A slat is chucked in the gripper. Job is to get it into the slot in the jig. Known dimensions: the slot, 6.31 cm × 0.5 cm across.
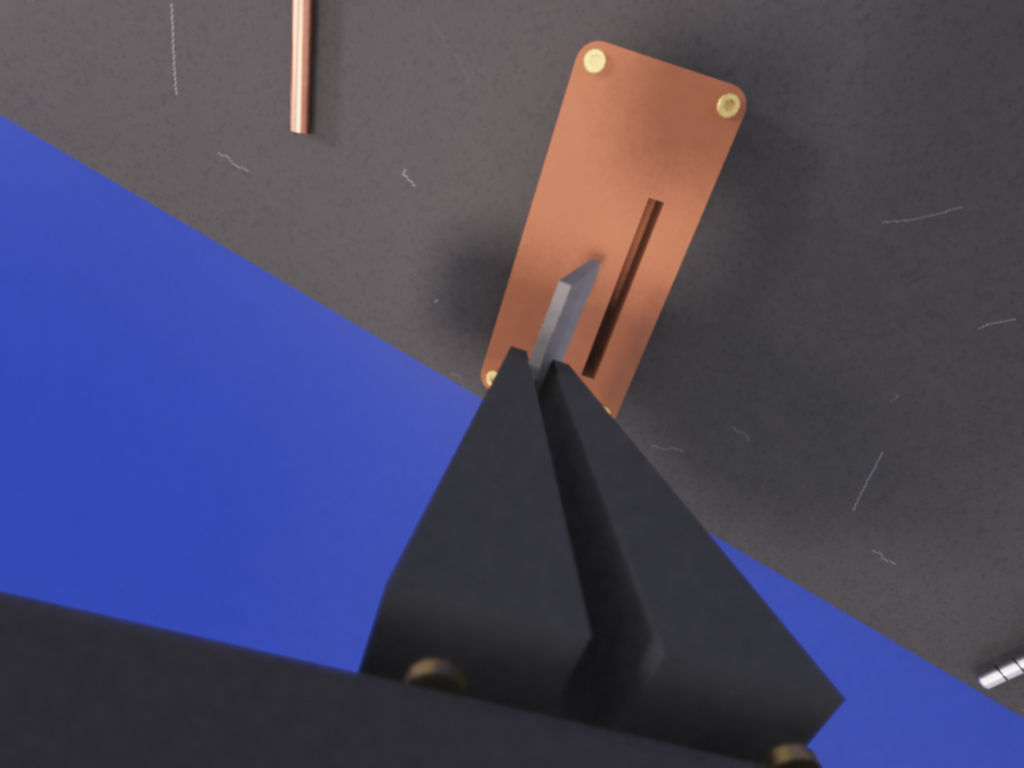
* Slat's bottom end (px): (562, 349)
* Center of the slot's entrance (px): (619, 294)
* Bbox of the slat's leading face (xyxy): [527, 258, 602, 428]
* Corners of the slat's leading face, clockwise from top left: (592, 258), (602, 262), (535, 428), (527, 424)
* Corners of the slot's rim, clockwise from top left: (648, 197), (664, 202), (594, 379), (581, 375)
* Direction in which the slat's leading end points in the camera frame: [0.30, -0.31, 0.90]
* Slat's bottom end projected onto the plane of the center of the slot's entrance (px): (563, 337)

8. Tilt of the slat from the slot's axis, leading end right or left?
Right

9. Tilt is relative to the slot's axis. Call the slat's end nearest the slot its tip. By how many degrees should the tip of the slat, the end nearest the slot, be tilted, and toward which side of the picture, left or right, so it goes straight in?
10° to the left

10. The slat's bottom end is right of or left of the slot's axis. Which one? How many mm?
20.1 mm left

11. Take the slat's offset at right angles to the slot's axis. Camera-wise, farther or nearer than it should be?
Farther

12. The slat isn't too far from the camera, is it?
Yes, it is.

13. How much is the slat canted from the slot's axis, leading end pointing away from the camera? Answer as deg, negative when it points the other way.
4

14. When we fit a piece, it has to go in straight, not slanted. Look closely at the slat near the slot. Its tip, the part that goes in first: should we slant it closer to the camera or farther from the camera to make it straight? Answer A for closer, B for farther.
A

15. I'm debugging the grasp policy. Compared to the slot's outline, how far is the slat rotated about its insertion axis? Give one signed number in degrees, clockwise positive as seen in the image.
2°
